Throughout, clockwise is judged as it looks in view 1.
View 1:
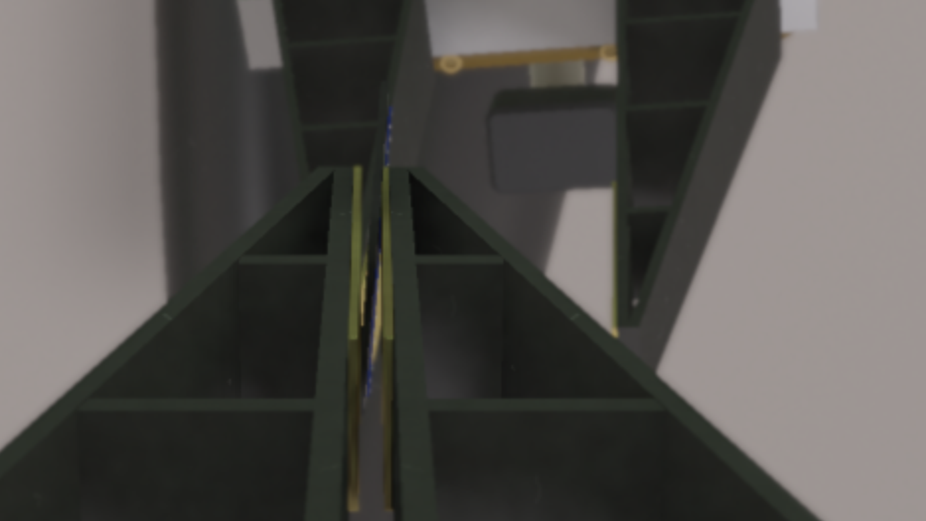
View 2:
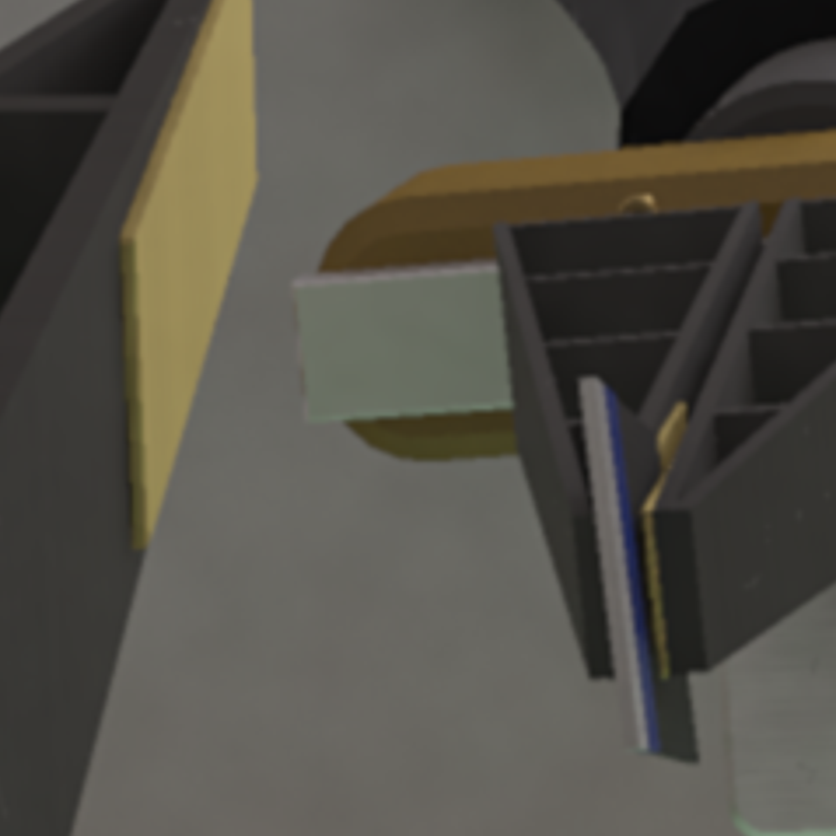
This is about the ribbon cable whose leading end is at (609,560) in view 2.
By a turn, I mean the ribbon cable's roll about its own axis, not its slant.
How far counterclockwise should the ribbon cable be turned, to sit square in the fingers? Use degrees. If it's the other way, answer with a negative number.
4.5
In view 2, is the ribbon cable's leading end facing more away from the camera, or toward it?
Toward
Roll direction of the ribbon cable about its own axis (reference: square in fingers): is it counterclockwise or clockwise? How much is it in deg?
Clockwise, 4.5°
